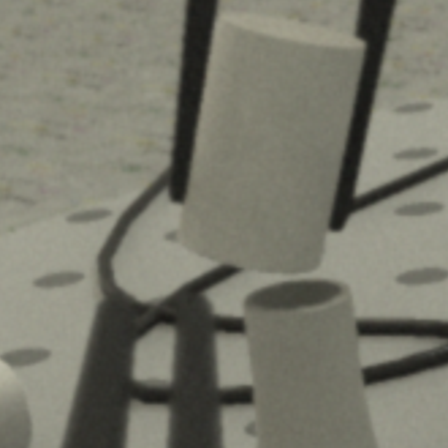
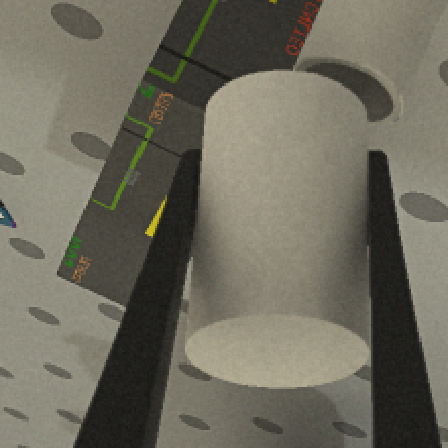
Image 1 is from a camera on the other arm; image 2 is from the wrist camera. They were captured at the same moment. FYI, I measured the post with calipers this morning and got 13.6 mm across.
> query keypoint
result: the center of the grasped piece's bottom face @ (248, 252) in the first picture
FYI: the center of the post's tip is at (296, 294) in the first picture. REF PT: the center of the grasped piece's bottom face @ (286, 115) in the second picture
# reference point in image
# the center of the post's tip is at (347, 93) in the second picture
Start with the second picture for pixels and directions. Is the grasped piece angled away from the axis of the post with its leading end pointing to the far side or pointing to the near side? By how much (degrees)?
5 degrees to the far side
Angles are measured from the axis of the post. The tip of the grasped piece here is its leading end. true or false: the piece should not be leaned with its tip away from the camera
true
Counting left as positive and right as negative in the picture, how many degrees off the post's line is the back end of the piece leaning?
-18°
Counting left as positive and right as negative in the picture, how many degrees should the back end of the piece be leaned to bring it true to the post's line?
18°
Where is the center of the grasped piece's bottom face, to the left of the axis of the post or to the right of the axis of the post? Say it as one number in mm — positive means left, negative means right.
5.4
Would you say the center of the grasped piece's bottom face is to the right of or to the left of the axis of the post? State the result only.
Left
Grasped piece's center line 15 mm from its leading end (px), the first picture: (271, 133)
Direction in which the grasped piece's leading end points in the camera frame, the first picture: [-0.19, 0.97, 0.16]
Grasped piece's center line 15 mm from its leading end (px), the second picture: (281, 235)
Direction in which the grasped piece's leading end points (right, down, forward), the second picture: [0.00, -0.80, 0.60]
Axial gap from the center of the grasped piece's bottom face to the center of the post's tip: 5.8 mm
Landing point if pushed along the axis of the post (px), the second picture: (303, 74)
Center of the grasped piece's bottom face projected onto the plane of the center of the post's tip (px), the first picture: (254, 297)
